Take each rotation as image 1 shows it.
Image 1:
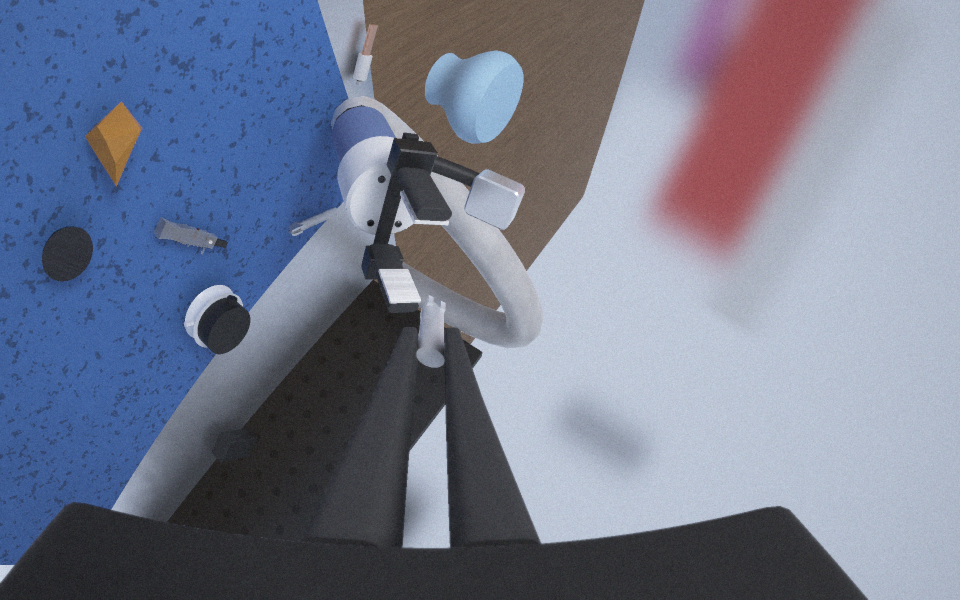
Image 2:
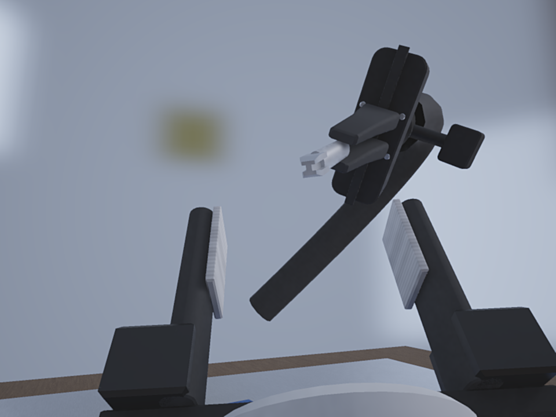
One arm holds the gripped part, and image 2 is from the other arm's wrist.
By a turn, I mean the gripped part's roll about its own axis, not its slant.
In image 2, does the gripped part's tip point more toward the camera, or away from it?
Toward

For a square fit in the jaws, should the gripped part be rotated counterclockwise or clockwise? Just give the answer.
Counterclockwise

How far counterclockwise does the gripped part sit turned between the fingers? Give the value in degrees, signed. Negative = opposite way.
-26

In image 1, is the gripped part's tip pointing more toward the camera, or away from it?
Away
